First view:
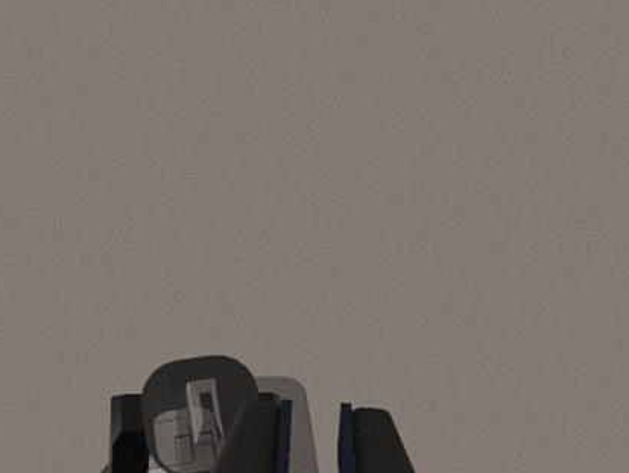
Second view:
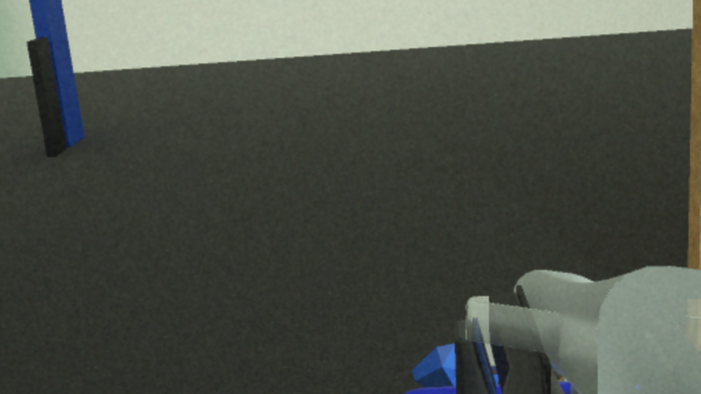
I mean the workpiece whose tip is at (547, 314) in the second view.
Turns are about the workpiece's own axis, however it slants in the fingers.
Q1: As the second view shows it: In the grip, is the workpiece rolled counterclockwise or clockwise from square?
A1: Clockwise
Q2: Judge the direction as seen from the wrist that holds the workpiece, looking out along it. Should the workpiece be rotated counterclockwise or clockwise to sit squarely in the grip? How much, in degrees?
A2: Counterclockwise, 7°
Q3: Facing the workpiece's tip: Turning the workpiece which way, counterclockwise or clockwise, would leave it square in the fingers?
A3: Clockwise
